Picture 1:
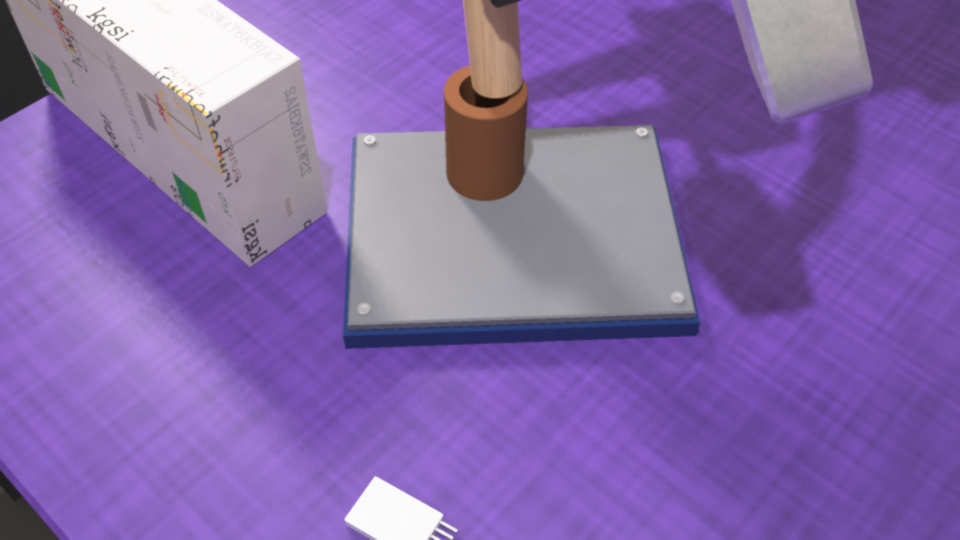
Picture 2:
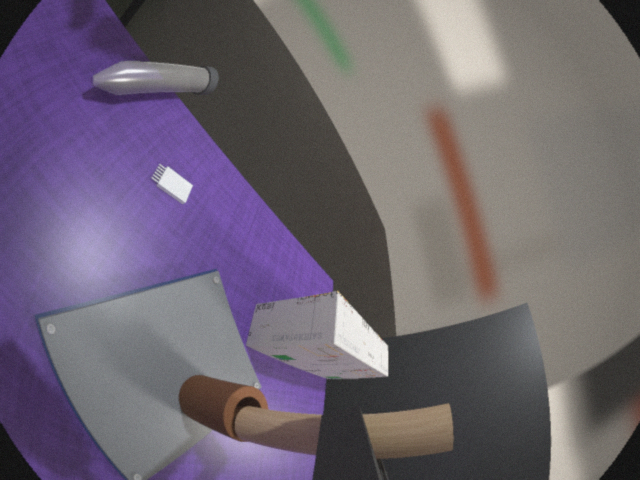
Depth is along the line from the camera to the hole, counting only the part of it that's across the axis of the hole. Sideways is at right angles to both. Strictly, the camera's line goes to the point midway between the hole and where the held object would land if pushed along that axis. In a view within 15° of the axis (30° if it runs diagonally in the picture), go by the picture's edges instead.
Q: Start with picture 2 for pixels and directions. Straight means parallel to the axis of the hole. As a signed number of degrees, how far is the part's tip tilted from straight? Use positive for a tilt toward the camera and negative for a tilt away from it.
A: +3°
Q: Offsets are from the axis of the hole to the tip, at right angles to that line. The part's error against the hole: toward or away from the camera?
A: Toward
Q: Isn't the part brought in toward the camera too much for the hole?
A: Yes
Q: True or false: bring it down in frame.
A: False
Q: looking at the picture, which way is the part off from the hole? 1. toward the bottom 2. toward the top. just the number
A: 1
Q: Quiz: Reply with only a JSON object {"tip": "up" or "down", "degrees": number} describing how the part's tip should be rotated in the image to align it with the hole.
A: {"tip": "up", "degrees": 3}
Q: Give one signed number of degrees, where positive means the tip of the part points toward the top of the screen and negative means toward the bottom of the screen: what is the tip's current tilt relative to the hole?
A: -3
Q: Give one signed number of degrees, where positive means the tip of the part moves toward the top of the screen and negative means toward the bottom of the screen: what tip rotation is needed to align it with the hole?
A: 3
